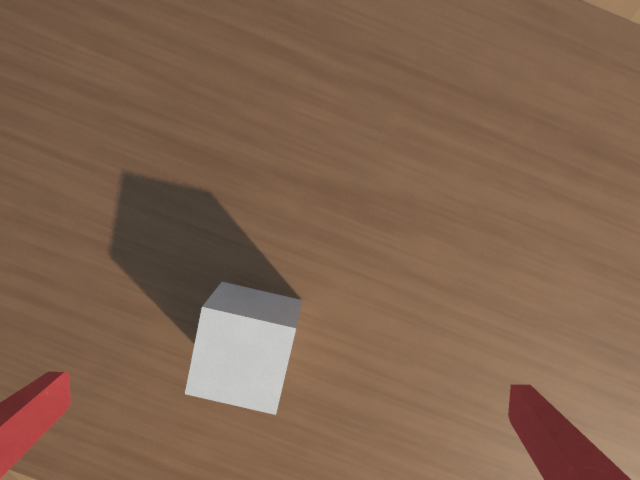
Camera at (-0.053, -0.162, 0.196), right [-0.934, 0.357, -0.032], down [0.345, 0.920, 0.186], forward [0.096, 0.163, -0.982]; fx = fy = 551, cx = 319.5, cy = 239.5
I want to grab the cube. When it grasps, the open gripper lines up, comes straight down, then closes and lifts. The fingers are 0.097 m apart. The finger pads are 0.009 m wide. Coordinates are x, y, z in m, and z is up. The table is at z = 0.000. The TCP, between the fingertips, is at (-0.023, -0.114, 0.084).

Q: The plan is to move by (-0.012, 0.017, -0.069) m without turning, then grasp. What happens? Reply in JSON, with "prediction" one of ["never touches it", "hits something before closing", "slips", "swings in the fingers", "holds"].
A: {"prediction": "hits something before closing"}
